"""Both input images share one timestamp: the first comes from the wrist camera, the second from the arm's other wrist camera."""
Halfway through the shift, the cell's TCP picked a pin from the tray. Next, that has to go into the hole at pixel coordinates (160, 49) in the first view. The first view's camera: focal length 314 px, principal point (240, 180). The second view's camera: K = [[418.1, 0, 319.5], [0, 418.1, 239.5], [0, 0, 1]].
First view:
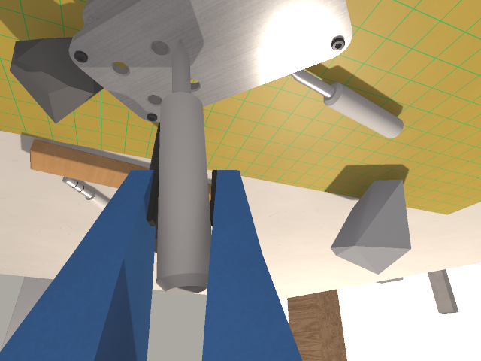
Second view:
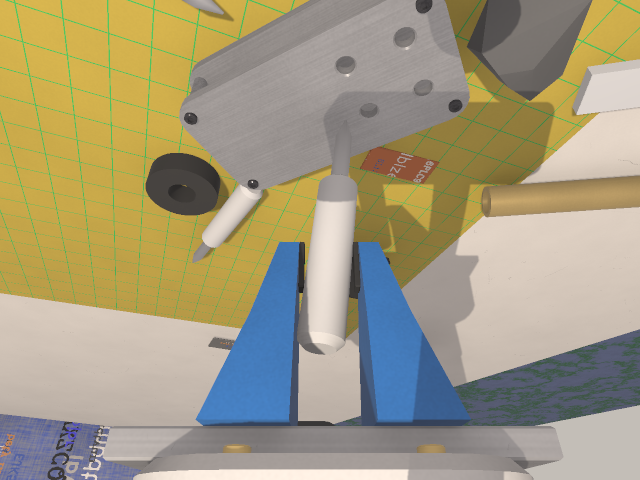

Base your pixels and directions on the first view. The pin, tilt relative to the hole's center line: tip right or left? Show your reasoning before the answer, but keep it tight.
Tip at (180, 40)
50 mm back along its center line: (183, 159)
If it were straight, that would be at (163, 163)
The difference has a component of 18.1 px right
At about 3.82 px/mm, that's 18.1 / 3.82 = 4.7 mm
Its rear end leans asin(4.7 / 50) = 5° that way, so its tip points left
=> Left
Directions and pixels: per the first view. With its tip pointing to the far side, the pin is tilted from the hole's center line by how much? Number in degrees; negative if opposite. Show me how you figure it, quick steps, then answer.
If it were straight, the pin would be seen about 39° from end-on
It's seen about 35° from end-on
Its rear end leans 39 - 35 = 4° to the near side, so its tip points to the far side
=> 4
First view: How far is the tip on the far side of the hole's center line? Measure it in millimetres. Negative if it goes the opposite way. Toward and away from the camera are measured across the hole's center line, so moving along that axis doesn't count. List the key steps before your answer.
The first view: tip at (180, 40), hole at (160, 49)
The second view: tip at (345, 121), hole at (369, 111)
Let g be the gap along the axis, d the offset away from the first view's camera, and s the offset to the right in the first view
s ≈ 6.3 mm
In the first view it looks -4.7 mm out along the axis: 0.65 g + 0.76 d - 0.03 s = -4.7
In the second view it looks 2.0 mm out along the axis: 0.62 g - 0.69 d - 0.38 s = 2.0
Solving: g = 0.2 mm, d = -6.1 mm
=> -6.1
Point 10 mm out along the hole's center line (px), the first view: (156, 69)
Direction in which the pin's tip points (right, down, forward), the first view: [-0.11, -0.86, 0.50]
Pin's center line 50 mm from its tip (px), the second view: (332, 236)
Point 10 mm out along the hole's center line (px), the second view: (371, 130)
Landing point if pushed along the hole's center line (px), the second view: (345, 120)
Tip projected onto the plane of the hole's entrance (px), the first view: (180, 39)
